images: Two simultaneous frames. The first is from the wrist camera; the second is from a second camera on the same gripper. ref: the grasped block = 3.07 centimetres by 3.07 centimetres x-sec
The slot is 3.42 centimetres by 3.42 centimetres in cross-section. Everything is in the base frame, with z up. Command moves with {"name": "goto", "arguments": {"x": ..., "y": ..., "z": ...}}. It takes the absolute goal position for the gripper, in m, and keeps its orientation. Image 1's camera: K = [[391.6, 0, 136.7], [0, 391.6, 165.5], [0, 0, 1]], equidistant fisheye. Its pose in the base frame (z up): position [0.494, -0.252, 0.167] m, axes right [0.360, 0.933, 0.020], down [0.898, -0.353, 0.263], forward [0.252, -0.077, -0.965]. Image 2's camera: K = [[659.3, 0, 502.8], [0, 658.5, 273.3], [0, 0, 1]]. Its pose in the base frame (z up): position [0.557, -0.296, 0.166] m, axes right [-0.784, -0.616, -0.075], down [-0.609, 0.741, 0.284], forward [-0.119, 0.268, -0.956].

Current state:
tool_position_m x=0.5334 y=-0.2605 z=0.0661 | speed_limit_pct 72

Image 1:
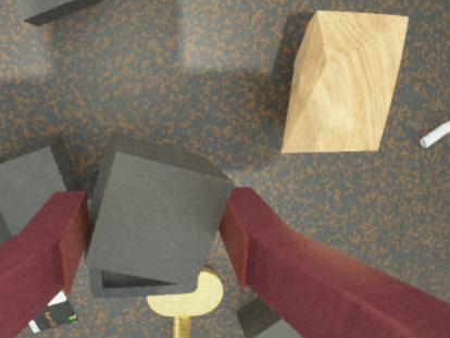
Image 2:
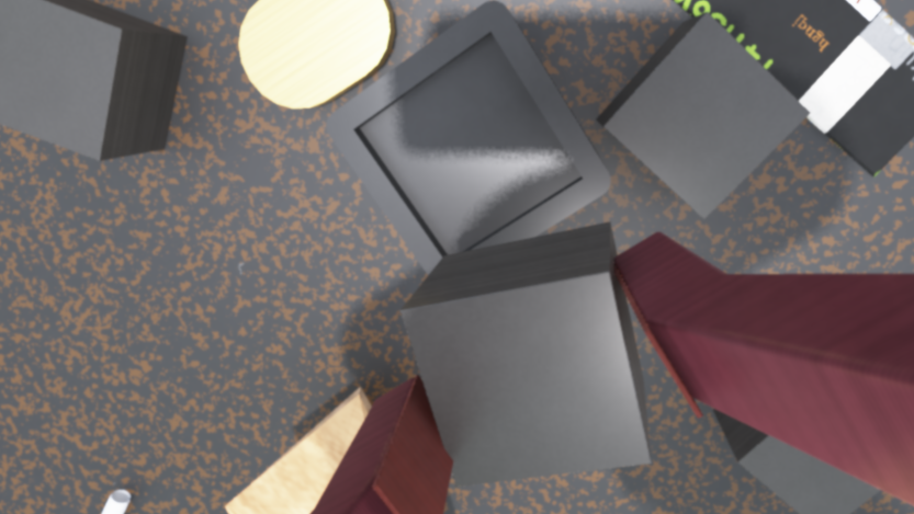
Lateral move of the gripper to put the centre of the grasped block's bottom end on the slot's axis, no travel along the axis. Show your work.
Now at x=0.5334 y=-0.2605 z=0.0661
Move by x=0.0299 y=-0.0113 z=0.0000
x: 0.5334 + 0.0299 = 0.5633
y: -0.2605 - 0.0113 = -0.2718
z: 0.0661 + 0.0000 = 0.0661
Answer: {"name": "goto", "arguments": {"x": 0.5633, "y": -0.2718, "z": 0.0661}}
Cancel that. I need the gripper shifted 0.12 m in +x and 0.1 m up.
{"name": "goto", "arguments": {"x": 0.6534, "y": -0.2605, "z": 0.1661}}
